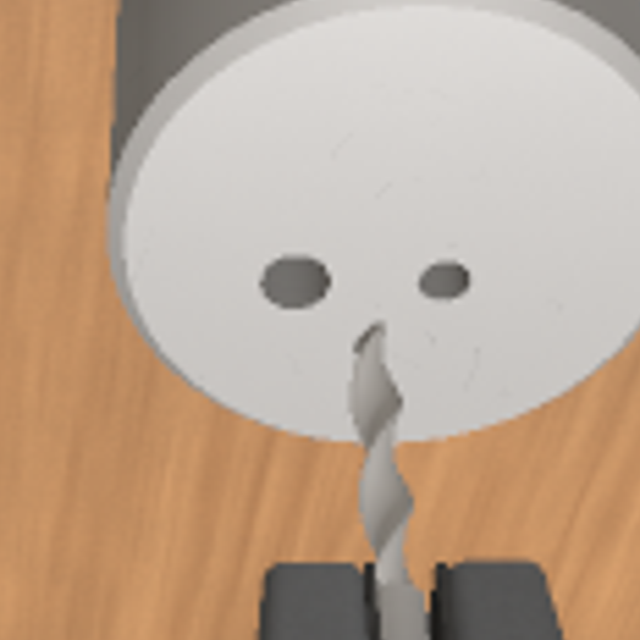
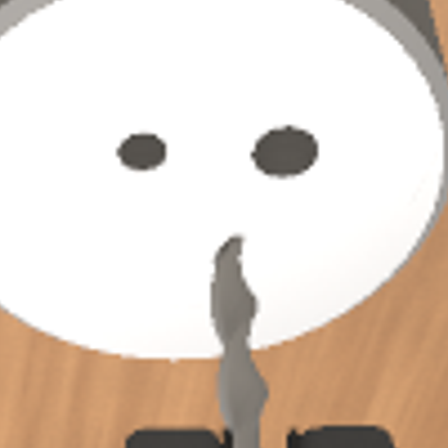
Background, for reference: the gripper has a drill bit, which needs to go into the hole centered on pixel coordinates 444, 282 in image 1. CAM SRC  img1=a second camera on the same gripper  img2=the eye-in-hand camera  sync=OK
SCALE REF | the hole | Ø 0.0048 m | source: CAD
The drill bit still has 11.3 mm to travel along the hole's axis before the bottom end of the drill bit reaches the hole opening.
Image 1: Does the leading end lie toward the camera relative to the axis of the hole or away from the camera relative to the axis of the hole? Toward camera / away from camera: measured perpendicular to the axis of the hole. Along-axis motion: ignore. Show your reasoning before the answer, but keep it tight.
Image 1: leading end at x=370, y=338, hole at x=444, y=282
Image 2: leading end at x=228, y=250, hole at x=142, y=152
Let g be the gap along the axis, d the offset away from image 1's camera, and s the offset to the right in image 1
s ≈ -7.5 mm
In image 1 it looks 3.9 mm out along the axis: 0.65 g + 0.76 d + 0.02 s = 3.9
In image 2 it looks 10.0 mm out along the axis: 0.64 g - 0.77 d + 0.08 s = 10.0
Solving: g = 11.3 mm, d = -4.4 mm
Answer: toward

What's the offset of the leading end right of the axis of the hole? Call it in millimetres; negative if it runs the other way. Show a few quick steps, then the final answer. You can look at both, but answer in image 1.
Leading end at x=370, y=338, hole at x=444, y=282
Gap along the axis ≈ 11.3 mm
Pushed straight in, it lands at x=362, y=258
Its miss has a component of 78.8 px left
Scale that way ≈ 10.55 px/mm
Offset = 78.8 / 10.55 = 7.5 mm
Answer: -7.5

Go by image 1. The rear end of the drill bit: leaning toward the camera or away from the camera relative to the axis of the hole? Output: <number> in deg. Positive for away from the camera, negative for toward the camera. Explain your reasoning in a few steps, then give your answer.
If it were straight, the drill bit would be seen about 42° from end-on
It's seen about 45° from end-on
Its rear end leans 45 - 42 = 3° away from the camera, so its leading end points toward the camera
Answer: 3

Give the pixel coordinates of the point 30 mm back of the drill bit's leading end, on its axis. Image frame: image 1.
x=396, y=600

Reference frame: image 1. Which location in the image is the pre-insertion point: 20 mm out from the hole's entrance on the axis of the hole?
x=466, y=428

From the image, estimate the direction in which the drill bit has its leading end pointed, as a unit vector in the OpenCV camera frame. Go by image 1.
[0.00, -0.76, 0.65]

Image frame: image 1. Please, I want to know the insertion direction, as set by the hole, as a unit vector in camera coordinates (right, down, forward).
[0.00, -0.73, 0.68]

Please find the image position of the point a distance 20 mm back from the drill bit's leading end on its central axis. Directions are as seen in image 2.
x=243, y=395

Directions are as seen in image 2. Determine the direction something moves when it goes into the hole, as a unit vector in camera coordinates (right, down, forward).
[0.00, -0.73, 0.68]

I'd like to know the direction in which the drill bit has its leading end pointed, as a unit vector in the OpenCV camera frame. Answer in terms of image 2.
[0.01, -0.70, 0.72]

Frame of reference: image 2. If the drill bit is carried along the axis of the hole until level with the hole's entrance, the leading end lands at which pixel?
x=221, y=174

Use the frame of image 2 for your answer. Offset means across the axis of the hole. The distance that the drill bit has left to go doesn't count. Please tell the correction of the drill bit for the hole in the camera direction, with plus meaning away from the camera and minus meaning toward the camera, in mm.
-3.8 mm

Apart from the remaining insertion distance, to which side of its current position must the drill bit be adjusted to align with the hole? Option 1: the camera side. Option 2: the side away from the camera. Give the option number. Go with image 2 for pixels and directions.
1

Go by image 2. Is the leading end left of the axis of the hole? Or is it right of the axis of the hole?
right

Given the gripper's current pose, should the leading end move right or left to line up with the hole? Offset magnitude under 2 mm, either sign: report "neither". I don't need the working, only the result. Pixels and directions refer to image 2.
left
